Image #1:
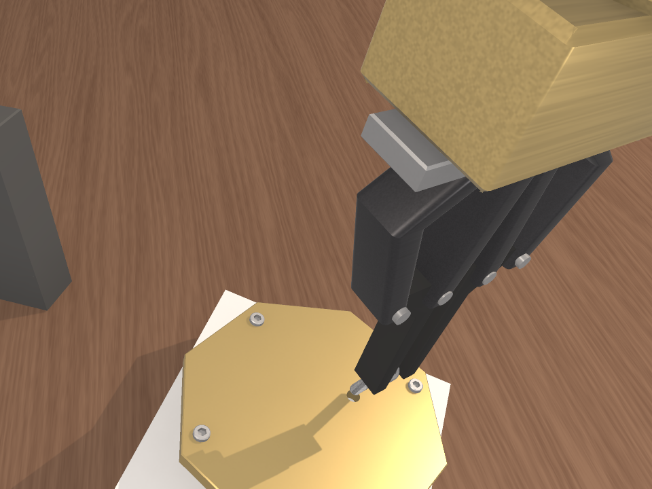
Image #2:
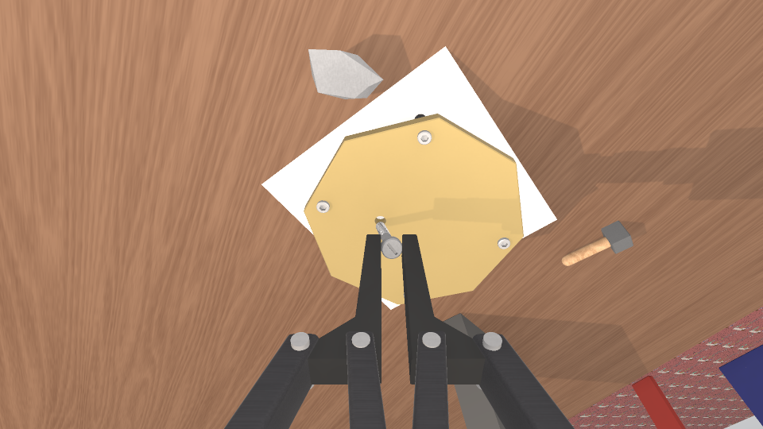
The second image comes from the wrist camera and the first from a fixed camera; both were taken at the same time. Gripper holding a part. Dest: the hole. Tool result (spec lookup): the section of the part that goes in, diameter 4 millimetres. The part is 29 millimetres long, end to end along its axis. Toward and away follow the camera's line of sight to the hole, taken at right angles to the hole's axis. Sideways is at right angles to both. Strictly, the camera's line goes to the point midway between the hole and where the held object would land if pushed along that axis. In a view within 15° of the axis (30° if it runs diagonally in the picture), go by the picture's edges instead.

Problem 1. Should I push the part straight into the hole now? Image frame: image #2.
No. Tilt the part's back end 8 deg left and 18 deg away from the camera, pivoting on its tip. Shift the part 0.001 m towards the camera. Then push it straight in.
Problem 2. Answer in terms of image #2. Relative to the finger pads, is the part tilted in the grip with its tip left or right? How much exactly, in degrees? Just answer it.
Left, 8 deg
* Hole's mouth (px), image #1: (353, 395)
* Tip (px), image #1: (355, 389)
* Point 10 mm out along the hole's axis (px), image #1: (362, 379)
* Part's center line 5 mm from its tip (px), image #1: (360, 386)
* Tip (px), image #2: (380, 226)
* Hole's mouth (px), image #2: (380, 220)
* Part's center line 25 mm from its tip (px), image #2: (390, 245)
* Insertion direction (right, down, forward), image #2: [0.00, -0.53, 0.85]
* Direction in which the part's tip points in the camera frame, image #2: [-0.15, -0.23, 0.96]
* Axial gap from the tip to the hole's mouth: 0.003 m
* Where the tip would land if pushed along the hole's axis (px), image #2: (380, 222)
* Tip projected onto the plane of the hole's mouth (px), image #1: (352, 394)
